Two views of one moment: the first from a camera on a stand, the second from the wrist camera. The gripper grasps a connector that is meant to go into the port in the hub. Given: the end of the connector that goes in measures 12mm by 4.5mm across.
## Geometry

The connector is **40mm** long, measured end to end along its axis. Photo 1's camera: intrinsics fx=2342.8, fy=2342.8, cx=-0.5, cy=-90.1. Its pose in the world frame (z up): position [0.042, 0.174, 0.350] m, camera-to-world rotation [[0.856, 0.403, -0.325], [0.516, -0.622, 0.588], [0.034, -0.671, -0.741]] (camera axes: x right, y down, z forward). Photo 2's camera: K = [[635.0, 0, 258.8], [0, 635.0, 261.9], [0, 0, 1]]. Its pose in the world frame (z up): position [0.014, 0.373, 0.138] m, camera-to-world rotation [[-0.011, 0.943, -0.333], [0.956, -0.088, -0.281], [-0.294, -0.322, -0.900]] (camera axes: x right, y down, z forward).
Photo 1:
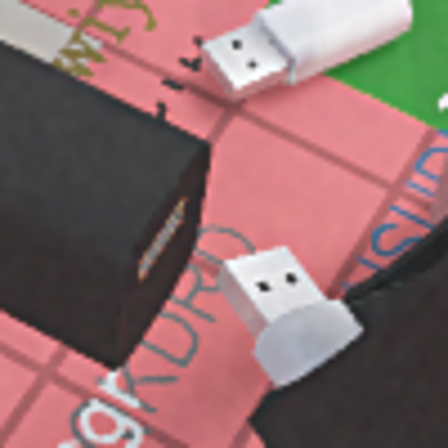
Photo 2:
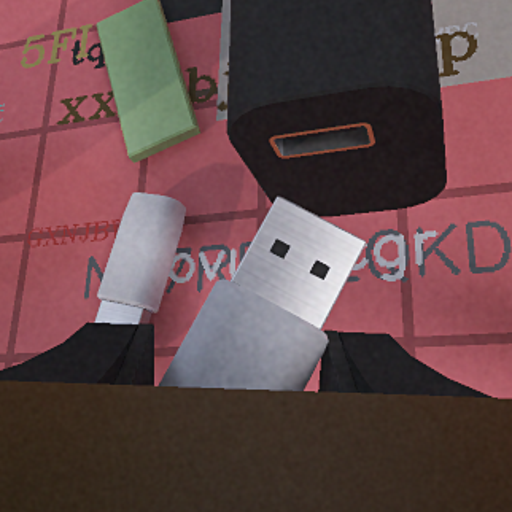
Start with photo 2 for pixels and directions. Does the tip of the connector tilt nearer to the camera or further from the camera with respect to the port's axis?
nearer
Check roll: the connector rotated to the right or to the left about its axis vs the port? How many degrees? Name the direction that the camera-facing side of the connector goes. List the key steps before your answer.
Across its tip, its midline runs from (277, 199) to (364, 245)
Matched to the port, that would run from (279, 205) to (364, 240)
So it's rolled about 19° to the right
Answer: right, 19 degrees
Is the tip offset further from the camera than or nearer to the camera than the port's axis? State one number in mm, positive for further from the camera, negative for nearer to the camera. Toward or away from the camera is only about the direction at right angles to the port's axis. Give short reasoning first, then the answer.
Photo 2: tip at (320, 222), port at (322, 141)
Photo 1: tip at (249, 263), port at (161, 239)
Let g be the gap along the axis, d the offset away from photo 2's camera, and s the offset to the right in photo 2
s ≈ -0.5 mm
In photo 2 it looks 9.7 mm out along the axis: 0.86 g + 0.5 d = 9.7
In photo 1 it looks -2.7 mm across the axis (down is positive): 0.69 d - 0.72 s = -2.7
Solving: g = 13.9 mm, d = -4.4 mm
Answer: -4.4
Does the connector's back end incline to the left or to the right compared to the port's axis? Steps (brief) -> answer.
Tip at (320, 222)
20 mm back along its center line: (241, 368)
If it were straight, that would be at (324, 387)
The difference has a component of 83.7 px to the left
At about 8.74 px/mm, that's 83.7 / 8.74 = 9.6 mm
Its back end leans asin(9.6 / 20) = 29° that way, so its tip points to the right
Answer: left
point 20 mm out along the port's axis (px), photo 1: (283, 301)
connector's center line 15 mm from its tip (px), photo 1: (308, 342)
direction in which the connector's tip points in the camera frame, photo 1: [-0.49, -0.66, 0.57]
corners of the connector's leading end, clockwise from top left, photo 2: (277, 194), (367, 241), (361, 248), (276, 204)
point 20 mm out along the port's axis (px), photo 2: (325, 282)
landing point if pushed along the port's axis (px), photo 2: (318, 124)
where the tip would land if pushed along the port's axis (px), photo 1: (165, 220)
